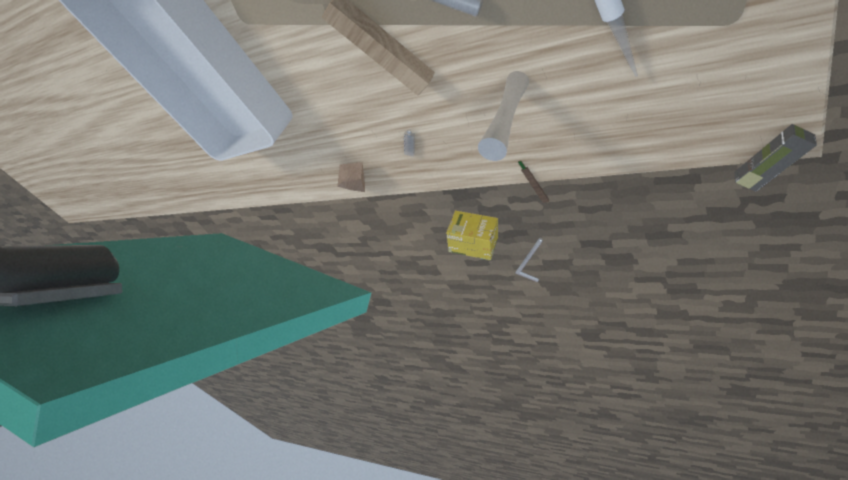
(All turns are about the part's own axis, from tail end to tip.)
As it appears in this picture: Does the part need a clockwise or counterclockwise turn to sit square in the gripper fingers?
counterclockwise
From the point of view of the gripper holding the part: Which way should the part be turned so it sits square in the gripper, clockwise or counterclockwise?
counterclockwise
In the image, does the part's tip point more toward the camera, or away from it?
away
